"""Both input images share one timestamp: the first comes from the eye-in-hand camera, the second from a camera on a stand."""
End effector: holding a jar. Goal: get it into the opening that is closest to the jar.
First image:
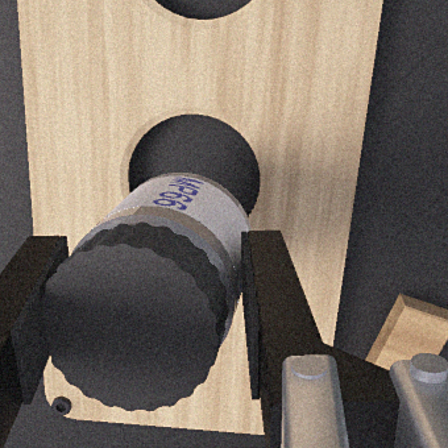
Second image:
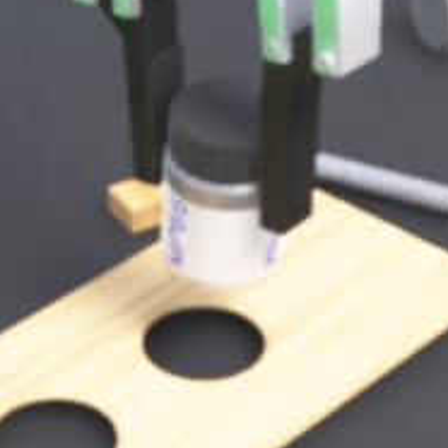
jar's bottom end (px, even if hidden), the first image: [184, 238]
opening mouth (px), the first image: [193, 182]
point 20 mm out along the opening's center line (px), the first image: [185, 205]
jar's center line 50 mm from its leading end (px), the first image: [127, 330]
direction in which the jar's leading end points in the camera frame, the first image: [0.17, -0.37, 0.92]
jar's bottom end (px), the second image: [219, 259]
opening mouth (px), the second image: [203, 338]
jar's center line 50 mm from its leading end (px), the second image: [230, 113]
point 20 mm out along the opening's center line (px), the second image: [203, 282]
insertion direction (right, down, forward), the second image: [0.04, 0.78, 0.62]
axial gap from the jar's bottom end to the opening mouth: 24.1 mm
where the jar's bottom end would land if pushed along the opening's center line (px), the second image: [218, 327]
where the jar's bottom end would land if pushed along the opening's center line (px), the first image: [194, 207]

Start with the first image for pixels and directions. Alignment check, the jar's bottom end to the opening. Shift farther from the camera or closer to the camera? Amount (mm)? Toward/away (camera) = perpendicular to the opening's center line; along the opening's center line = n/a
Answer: closer, 6.6 mm

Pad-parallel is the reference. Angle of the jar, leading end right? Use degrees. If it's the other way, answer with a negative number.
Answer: +9.2

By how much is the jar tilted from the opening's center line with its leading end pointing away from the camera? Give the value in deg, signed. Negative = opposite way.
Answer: +1.0

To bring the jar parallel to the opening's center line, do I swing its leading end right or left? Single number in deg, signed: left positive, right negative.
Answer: +5.8

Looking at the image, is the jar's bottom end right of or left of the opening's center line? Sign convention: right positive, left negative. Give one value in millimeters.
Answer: +2.2

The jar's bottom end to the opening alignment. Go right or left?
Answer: left

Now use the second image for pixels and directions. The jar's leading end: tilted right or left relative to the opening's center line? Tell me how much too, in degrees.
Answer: left, 2.4°
